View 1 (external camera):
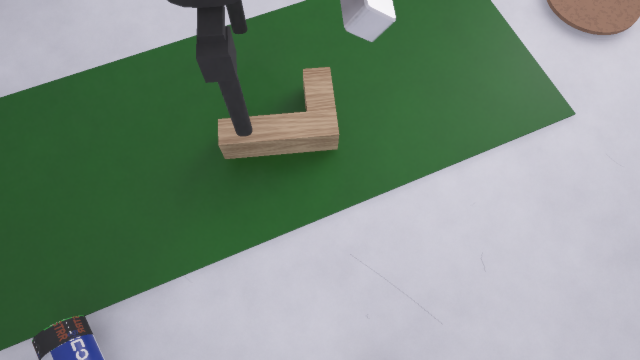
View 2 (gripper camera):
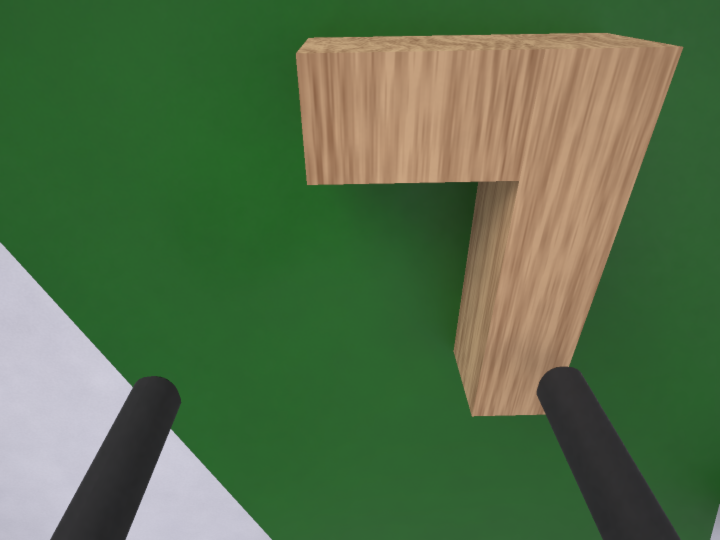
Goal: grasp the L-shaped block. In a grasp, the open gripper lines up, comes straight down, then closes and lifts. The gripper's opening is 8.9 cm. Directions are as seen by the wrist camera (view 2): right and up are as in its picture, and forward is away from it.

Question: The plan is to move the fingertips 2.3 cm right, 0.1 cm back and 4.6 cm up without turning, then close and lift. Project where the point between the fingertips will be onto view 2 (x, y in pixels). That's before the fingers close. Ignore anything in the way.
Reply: (449, 201)

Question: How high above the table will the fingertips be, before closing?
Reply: 0.9 cm

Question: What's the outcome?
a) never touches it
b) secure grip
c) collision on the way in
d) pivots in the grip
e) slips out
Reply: b

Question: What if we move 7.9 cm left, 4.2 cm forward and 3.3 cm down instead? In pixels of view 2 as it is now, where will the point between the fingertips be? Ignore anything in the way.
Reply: (132, 447)

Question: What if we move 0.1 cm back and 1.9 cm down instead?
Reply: (359, 463)

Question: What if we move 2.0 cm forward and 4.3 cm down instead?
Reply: (359, 512)

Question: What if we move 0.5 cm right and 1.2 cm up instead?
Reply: (380, 337)

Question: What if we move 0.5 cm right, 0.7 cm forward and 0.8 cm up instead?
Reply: (379, 349)
